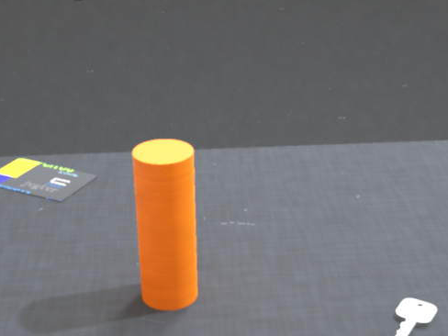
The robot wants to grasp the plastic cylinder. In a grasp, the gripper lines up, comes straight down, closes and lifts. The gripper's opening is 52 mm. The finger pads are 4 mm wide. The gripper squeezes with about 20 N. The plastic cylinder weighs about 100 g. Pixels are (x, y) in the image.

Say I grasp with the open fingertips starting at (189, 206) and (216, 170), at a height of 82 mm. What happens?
The fingers miss it, and close on air.
